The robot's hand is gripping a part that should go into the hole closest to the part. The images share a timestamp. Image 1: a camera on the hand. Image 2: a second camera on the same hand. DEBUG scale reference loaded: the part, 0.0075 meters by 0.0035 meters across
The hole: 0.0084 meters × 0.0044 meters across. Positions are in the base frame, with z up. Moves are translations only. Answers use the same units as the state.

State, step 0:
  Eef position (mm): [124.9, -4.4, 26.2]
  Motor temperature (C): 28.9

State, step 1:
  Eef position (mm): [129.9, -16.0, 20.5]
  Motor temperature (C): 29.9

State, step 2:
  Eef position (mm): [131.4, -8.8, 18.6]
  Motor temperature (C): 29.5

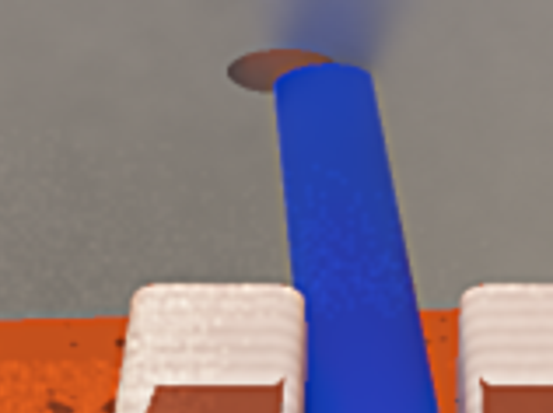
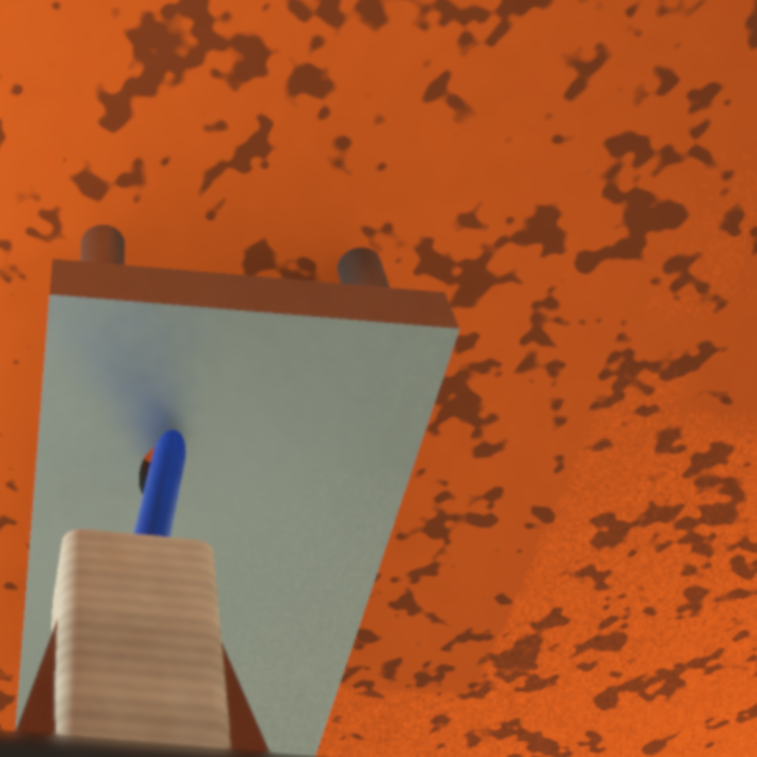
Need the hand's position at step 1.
[129.9, -16.0, 20.5]

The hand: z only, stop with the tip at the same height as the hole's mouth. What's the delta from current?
[0.0, 0.0, -0.6]

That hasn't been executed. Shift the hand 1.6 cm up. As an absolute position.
[131.4, -8.8, 34.6]
